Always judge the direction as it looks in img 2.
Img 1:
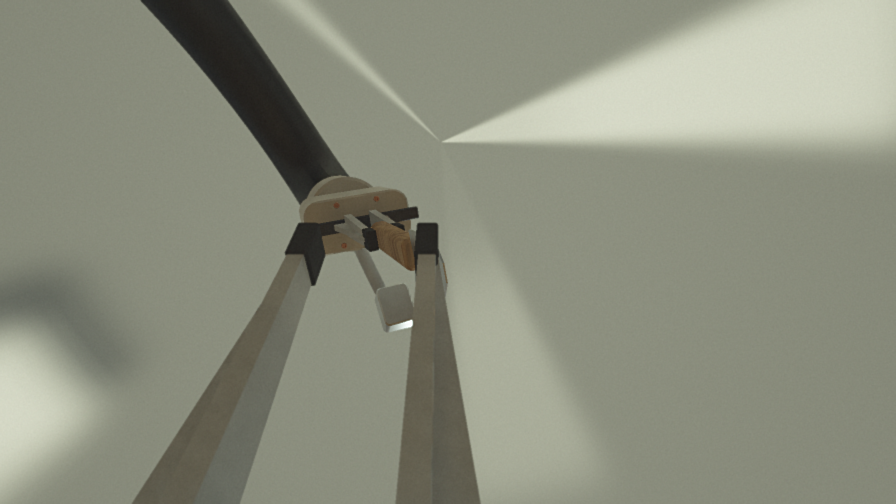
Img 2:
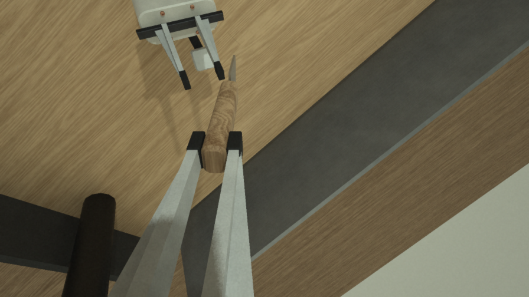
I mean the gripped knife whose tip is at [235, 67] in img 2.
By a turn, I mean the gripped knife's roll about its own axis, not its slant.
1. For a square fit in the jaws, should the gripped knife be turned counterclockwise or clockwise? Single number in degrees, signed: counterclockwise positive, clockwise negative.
3
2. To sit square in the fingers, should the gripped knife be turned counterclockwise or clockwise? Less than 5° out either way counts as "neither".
neither
